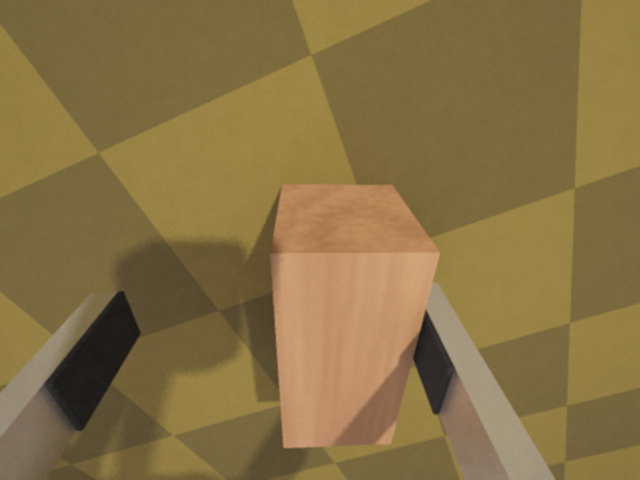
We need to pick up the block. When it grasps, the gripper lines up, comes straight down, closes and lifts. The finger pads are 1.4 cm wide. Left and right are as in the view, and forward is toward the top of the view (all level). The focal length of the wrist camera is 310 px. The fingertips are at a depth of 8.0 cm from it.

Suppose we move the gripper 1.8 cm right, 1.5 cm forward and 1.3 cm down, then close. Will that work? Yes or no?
Yes

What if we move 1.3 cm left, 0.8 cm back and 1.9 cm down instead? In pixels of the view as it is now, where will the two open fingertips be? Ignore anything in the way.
(128, 291) and (344, 285)
